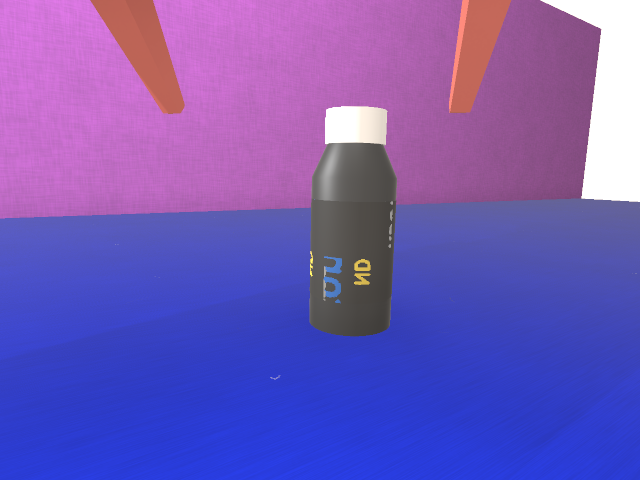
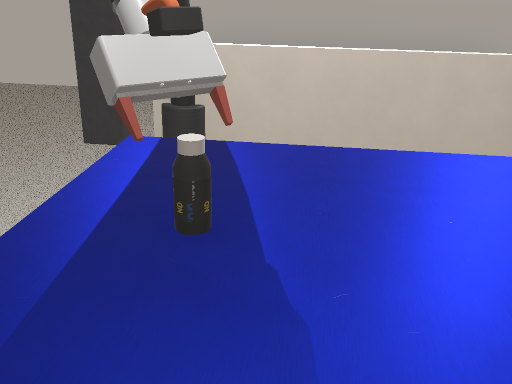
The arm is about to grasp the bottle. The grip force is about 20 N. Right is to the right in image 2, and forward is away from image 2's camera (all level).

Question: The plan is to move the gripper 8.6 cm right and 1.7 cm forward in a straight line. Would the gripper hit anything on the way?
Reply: Yes.
